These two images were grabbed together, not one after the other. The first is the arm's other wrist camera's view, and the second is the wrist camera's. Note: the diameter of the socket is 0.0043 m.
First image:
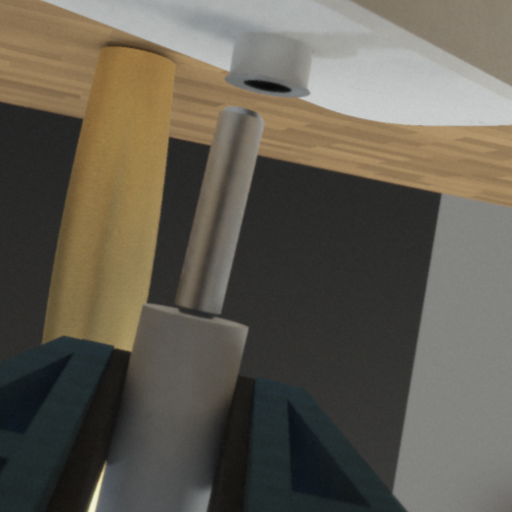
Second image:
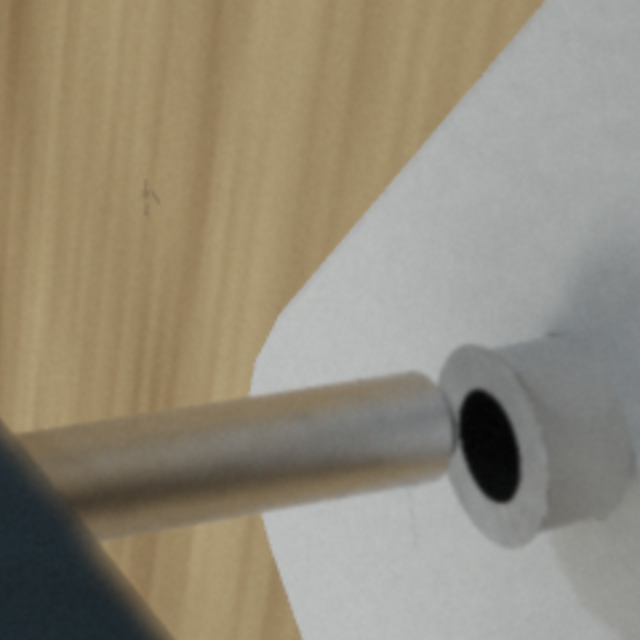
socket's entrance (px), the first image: (267, 85)
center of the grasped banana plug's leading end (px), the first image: (243, 110)
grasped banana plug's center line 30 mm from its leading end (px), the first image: (164, 452)
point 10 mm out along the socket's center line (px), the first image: (248, 200)
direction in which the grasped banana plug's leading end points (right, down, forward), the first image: [0.22, -0.97, 0.01]
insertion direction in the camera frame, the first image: [0.16, -0.99, 0.00]
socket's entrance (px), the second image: (490, 446)
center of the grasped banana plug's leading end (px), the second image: (436, 424)
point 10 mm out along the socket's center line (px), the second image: (242, 504)
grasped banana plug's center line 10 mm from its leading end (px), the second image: (182, 467)
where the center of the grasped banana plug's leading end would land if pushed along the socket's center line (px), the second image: (499, 409)
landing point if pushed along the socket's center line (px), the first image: (248, 81)

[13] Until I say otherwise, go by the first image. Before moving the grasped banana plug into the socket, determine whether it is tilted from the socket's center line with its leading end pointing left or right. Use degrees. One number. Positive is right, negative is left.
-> 4

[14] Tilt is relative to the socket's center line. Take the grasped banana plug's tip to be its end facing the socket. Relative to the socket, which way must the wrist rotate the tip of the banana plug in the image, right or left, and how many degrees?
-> Left, 4 degrees

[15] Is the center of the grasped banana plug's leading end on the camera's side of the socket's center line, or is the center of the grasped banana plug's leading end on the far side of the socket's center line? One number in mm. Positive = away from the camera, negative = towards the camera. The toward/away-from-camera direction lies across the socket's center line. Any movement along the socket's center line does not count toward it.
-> -0.4

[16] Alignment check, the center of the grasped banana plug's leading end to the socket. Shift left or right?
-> right

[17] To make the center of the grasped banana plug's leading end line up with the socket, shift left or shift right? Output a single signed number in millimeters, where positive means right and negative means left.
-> 1.7

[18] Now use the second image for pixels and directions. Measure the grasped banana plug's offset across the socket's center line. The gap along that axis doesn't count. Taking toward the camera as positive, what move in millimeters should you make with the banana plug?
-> -1.3 mm

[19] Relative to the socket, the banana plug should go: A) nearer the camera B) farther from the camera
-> B
